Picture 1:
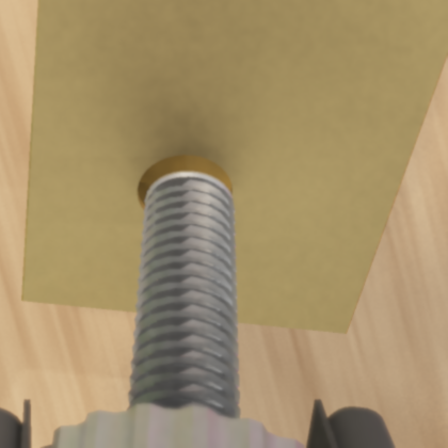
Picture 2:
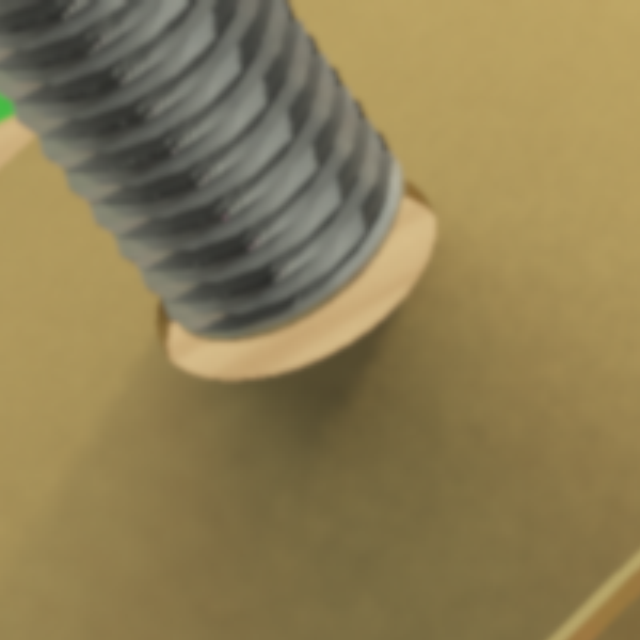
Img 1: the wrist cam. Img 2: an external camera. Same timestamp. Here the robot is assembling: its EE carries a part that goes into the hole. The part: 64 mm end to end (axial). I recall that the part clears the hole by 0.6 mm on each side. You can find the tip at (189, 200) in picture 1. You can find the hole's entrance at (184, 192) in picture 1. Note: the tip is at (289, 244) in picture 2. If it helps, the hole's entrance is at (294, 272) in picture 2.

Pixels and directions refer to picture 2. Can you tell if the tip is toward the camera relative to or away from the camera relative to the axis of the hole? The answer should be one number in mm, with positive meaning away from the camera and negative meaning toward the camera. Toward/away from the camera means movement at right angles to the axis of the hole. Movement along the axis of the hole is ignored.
-0.6
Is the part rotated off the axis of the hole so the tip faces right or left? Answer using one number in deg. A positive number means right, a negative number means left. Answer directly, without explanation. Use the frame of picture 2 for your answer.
7.2
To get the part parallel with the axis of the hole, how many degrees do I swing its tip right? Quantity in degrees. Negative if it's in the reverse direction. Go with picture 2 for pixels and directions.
-7.2
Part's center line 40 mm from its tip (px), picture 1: (183, 407)
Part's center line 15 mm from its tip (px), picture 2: (147, 53)
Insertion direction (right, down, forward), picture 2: [0.37, 0.64, 0.67]
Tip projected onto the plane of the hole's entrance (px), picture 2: (304, 273)
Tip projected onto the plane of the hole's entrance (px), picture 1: (188, 192)
